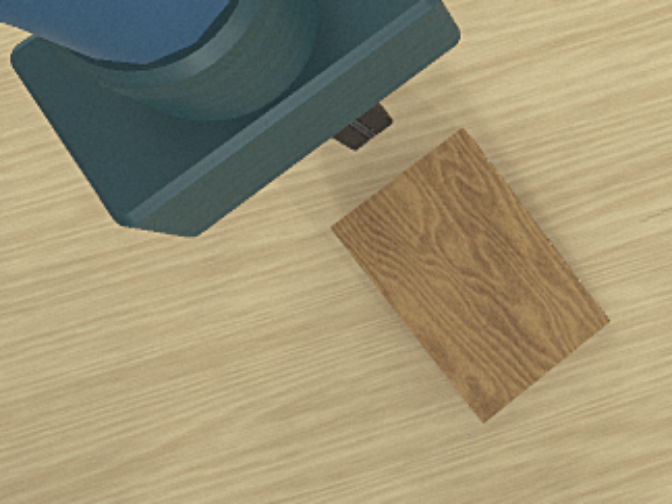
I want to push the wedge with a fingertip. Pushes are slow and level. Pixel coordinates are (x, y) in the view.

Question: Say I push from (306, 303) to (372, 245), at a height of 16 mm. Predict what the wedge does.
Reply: It slides, and turns clockwise by about 10° (seen from above).
